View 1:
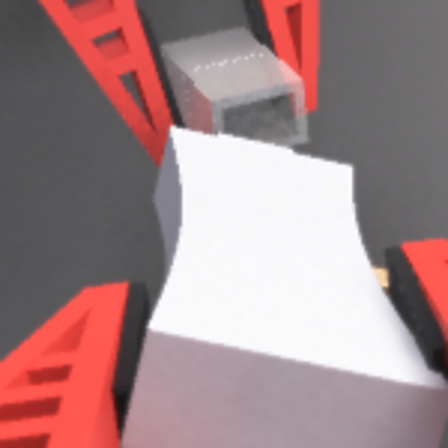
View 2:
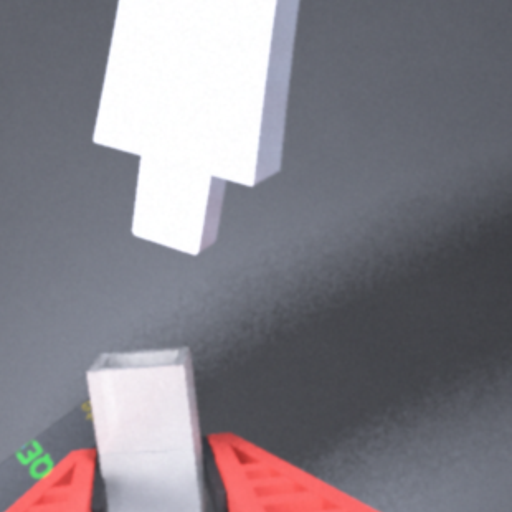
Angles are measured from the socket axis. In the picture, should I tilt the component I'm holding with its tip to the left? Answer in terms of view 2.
No
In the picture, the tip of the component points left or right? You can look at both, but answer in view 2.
left
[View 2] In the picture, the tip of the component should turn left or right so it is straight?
right
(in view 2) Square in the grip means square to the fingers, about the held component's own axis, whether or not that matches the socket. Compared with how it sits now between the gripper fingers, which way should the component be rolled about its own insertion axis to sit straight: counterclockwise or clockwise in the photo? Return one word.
counterclockwise
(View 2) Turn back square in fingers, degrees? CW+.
-21°
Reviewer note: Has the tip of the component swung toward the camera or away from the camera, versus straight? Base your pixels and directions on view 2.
The tip has swung 15° away from the camera.
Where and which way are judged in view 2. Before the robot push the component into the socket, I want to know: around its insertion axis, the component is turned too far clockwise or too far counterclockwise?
Too far clockwise
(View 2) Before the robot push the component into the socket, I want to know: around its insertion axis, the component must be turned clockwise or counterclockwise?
Counterclockwise
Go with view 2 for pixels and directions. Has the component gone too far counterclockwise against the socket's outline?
No
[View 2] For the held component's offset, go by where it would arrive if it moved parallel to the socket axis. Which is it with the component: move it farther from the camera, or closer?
Move it farther from the camera, 3.9 mm.
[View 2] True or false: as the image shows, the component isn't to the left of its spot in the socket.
True
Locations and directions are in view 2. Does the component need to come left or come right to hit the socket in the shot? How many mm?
Left, 6.4 mm
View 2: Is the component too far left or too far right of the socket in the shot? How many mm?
Right, 6.4 mm
